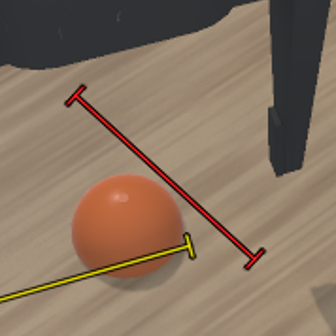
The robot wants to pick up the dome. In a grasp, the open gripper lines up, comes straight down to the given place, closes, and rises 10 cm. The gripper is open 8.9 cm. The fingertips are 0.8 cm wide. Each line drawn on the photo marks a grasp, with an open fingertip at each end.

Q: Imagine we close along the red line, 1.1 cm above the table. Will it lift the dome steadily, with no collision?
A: No
